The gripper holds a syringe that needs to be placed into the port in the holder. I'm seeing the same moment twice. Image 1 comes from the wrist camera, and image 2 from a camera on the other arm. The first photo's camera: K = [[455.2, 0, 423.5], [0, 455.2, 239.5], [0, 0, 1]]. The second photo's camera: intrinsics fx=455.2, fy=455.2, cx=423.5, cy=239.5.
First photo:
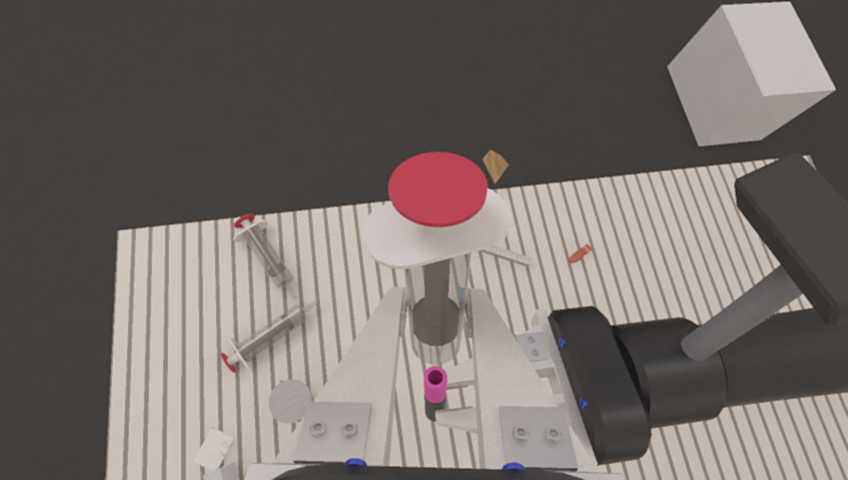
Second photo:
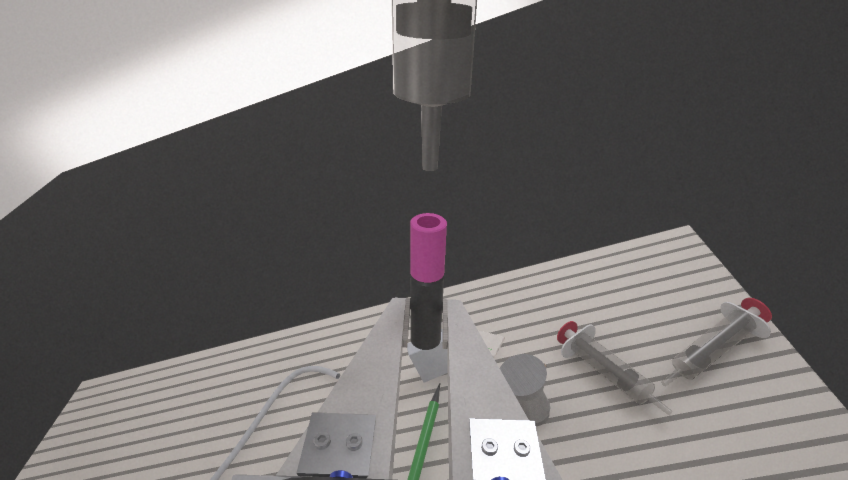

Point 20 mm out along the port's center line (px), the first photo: [435, 360]
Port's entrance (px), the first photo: [435, 377]
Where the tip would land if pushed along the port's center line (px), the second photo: [428, 221]
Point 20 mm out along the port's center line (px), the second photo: [430, 164]
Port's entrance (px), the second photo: [428, 221]
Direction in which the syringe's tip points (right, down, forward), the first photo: [0.01, 0.61, 0.79]
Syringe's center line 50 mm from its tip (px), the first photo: [436, 307]
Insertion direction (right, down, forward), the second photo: [-0.02, 0.83, 0.55]
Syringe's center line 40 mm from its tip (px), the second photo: [433, 22]
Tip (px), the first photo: [435, 361]
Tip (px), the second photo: [429, 167]
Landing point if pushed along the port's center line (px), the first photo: [435, 377]
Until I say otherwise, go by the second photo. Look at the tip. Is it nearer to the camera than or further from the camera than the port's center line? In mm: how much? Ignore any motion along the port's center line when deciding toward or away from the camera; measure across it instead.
0.0 mm
